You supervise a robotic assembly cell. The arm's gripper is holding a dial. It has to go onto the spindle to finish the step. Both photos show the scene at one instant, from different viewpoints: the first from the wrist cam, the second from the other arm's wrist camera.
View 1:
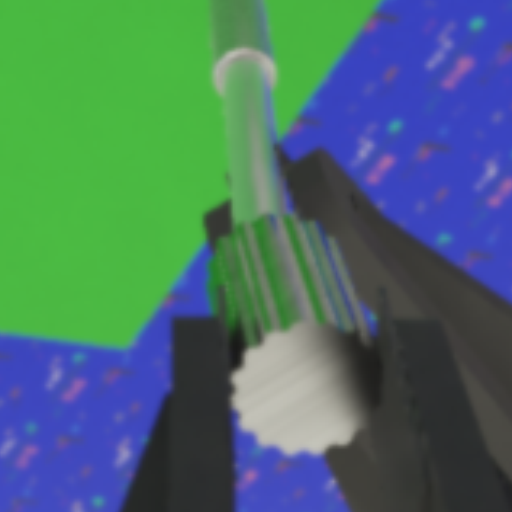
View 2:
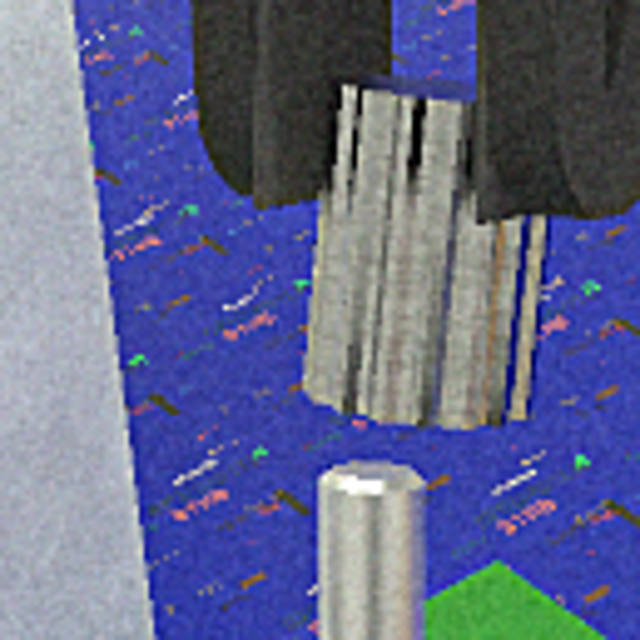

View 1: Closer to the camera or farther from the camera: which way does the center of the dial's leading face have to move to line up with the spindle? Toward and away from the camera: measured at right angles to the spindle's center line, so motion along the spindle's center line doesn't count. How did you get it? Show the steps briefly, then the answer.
View 1: leading end at (274, 273), spindle at (269, 299)
View 2: leading end at (416, 399), spindle at (372, 470)
Let g be the gap along the axis, d the offset away from view 1's camera, and s the offset to the right in view 1
s ≈ 0.8 mm
In view 1 it looks -2.7 mm out along the axis: 0.54 g + 0.84 d = -2.7
In view 2 it looks 4.7 mm out along the axis: 0.98 g - 0.19 d - 0.08 s = 4.7
Solving: g = 3.8 mm, d = -5.6 mm
So: Farther
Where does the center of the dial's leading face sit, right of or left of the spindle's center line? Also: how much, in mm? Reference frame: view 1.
Right, 0.8 mm
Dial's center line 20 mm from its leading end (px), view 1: (307, 384)
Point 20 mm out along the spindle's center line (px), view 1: (282, 410)
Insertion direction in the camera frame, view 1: [0.02, -0.33, 0.94]
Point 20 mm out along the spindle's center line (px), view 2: (375, 162)
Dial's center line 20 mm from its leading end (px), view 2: (446, 100)
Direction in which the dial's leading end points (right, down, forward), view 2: [-0.08, 0.99, 0.15]
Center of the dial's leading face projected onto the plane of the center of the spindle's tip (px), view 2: (415, 456)
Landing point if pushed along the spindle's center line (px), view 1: (272, 255)
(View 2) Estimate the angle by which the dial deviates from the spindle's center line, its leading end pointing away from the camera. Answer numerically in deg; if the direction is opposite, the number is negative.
3
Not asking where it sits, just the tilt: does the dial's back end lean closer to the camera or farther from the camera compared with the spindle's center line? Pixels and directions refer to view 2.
Closer
